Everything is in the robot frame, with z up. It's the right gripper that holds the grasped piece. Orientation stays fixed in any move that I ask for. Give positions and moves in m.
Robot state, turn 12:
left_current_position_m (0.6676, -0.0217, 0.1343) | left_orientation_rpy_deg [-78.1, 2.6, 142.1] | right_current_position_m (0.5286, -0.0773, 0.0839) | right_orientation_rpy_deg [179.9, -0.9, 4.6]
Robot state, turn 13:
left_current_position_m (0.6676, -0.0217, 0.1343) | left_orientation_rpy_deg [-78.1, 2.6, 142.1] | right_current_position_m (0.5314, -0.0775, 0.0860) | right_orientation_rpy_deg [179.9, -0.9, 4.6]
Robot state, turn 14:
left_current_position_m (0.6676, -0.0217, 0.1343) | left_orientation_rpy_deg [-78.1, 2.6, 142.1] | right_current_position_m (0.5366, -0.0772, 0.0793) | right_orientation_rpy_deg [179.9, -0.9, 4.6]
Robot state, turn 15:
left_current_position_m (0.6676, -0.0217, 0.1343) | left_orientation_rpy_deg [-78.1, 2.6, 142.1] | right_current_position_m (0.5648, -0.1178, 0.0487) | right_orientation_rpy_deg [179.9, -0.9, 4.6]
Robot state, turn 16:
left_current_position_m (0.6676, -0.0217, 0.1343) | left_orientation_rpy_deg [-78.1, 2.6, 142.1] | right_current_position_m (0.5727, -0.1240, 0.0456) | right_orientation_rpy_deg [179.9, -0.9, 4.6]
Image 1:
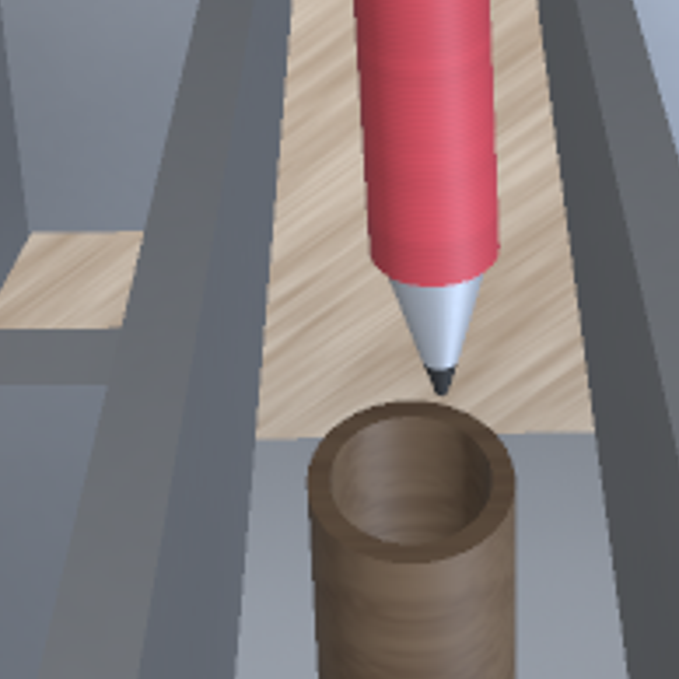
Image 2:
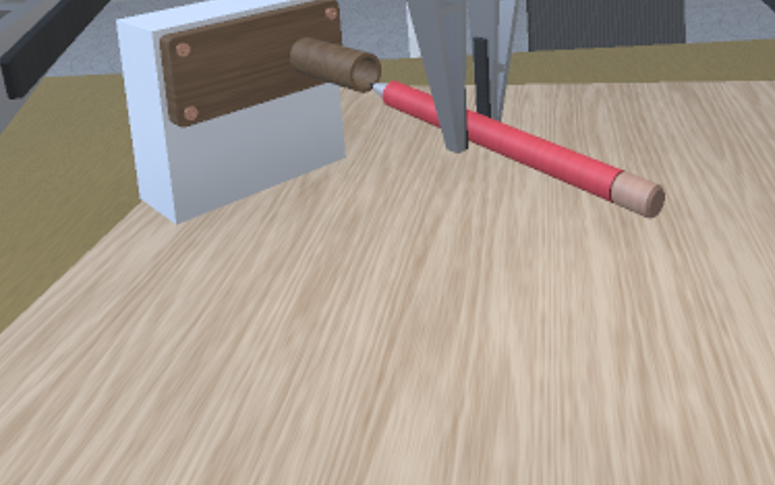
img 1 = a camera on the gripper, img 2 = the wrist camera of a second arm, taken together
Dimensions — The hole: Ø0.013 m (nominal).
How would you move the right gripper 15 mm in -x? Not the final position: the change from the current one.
(-0.0150, 0.0000, 0.0000)
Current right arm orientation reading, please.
[179.9, -0.9, 4.6]
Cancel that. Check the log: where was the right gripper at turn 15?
(0.5648, -0.1178, 0.0487)
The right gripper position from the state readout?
(0.5727, -0.1240, 0.0456)
